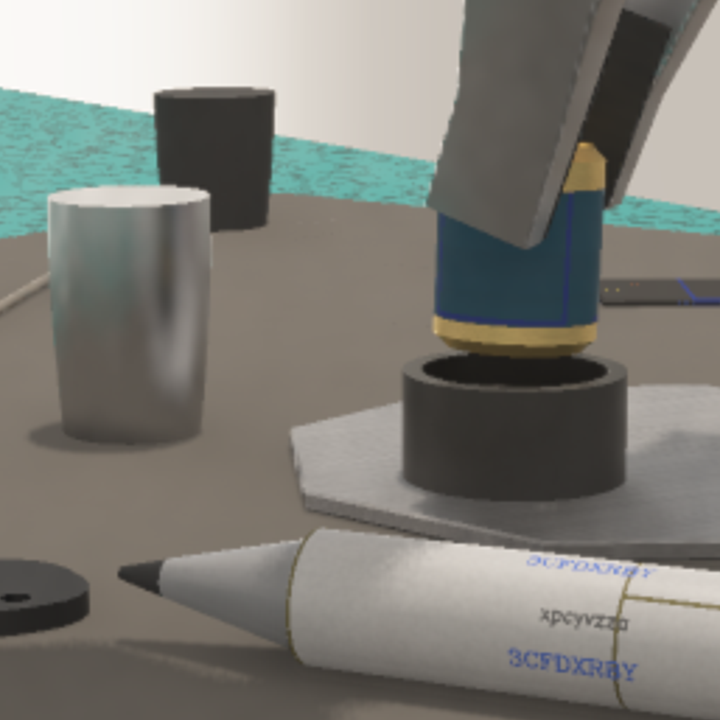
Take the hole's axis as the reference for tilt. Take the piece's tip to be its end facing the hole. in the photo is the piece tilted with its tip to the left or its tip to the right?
left
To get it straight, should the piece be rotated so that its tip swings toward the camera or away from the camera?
Away from the camera
